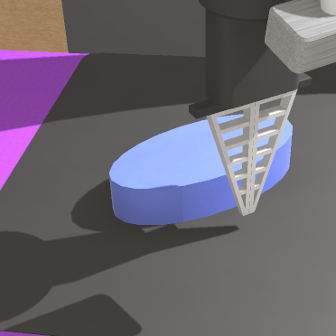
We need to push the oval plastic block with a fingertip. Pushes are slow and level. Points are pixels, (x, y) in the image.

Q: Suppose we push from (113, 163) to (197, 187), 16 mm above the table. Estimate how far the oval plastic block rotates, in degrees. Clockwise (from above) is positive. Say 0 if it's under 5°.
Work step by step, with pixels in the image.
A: In the image, it goes mostly right.
The center of mass is at (205, 165).
The push's line passes below the center of mass.
Pushing right, below the center of mass, turns it counterclockwise.
Answer: -26
